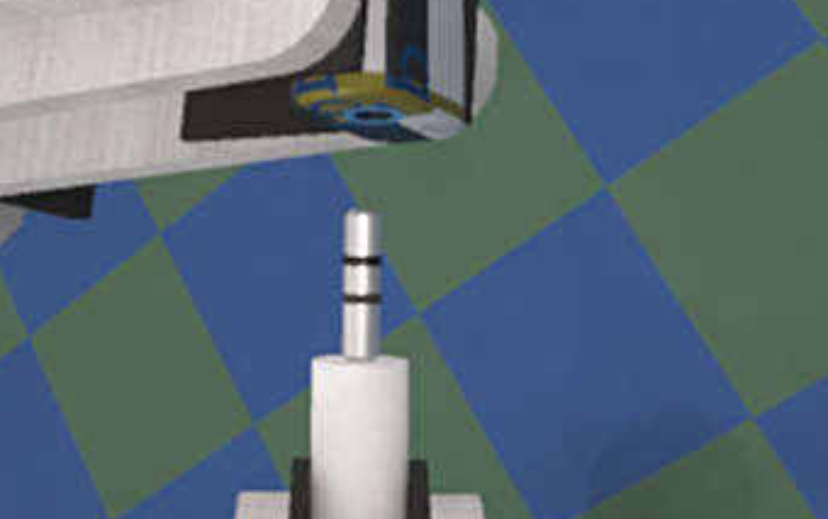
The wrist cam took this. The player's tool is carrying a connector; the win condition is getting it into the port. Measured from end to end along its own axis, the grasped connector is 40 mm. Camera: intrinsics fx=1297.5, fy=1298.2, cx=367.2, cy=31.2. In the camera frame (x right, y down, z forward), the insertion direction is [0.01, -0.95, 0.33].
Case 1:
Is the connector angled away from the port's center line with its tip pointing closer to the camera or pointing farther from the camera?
Closer

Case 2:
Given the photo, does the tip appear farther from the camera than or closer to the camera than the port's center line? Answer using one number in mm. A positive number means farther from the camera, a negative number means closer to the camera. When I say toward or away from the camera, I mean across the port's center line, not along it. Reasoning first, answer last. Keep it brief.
Tip at (363, 210), port at (373, 115)
Gap along the axis ≈ 9.1 mm
Pushed straight in, it lands at (364, 118)
Its miss has a component of 2.7 px farther from the camera
Scale that way ≈ 2.72 px/mm
Offset = 2.7 / 2.72 = 1.0 mm
=> 1.0

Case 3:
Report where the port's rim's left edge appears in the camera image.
(353, 115)

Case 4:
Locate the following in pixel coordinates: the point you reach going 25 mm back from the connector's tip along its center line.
(358, 482)

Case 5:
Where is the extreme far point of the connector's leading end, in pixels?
(363, 210)

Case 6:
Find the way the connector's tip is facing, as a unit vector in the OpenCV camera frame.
[0.02, -0.99, 0.13]

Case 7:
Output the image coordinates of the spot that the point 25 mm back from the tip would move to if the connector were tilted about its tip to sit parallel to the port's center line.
(359, 488)

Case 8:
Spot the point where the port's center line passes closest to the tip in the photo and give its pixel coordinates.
(372, 208)
